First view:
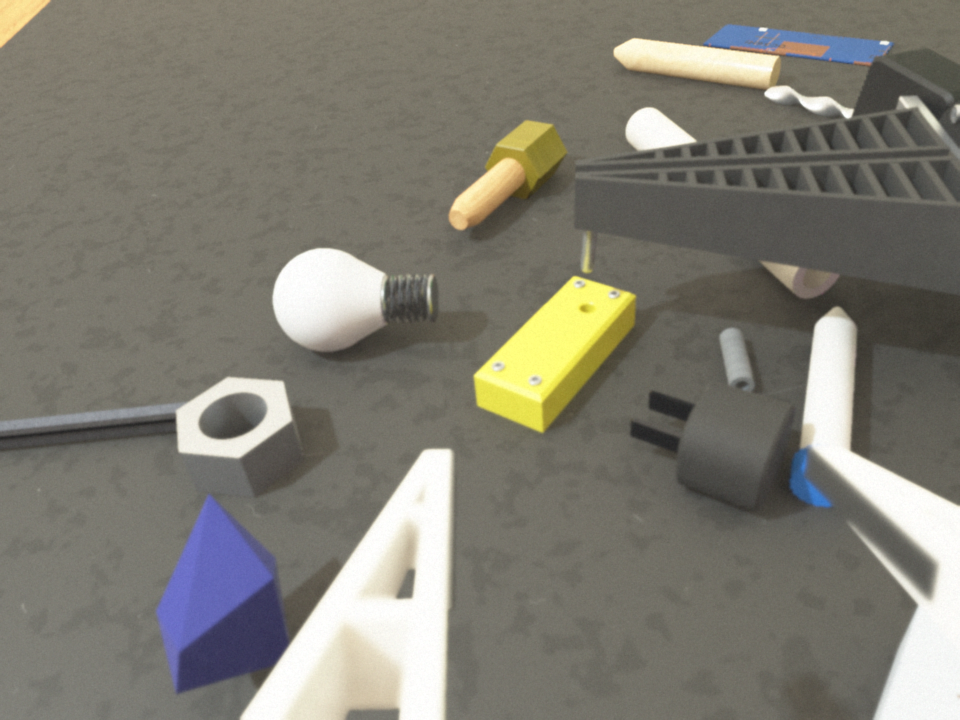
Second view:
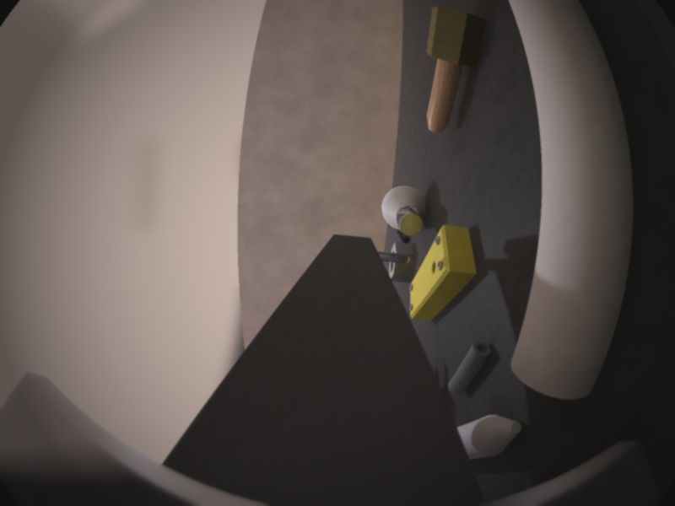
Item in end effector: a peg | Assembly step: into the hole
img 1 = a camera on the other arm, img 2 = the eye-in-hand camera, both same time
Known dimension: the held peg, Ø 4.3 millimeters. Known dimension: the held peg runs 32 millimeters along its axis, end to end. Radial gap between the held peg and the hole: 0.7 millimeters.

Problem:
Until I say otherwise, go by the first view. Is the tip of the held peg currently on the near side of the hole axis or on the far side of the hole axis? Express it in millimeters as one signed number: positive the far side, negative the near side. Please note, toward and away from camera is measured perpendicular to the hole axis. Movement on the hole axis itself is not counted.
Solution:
2.8
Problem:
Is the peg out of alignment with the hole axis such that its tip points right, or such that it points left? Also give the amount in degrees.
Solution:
5° left
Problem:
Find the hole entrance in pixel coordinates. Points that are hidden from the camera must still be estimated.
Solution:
(587, 307)
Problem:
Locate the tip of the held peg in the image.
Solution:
(586, 271)
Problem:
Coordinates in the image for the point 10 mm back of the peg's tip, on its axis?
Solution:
(589, 244)
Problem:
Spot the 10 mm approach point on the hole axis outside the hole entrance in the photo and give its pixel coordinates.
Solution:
(587, 282)
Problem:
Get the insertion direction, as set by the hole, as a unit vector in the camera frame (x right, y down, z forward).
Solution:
[0.08, 0.77, 0.64]
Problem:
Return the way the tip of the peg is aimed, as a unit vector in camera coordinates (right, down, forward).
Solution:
[0.00, 0.79, 0.62]
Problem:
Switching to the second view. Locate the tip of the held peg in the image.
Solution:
(409, 259)
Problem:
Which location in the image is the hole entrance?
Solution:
(433, 267)
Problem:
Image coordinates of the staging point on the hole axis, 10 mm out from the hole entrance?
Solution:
(413, 265)
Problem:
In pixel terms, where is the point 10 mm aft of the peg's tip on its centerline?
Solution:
(388, 257)
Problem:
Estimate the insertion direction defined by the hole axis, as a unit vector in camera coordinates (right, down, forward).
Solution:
[0.99, 0.11, -0.08]
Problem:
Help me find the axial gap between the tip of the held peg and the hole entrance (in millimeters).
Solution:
12.5
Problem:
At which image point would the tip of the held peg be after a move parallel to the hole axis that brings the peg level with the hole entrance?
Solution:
(434, 262)
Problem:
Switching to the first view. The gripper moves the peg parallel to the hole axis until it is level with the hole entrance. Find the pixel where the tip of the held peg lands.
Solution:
(586, 302)
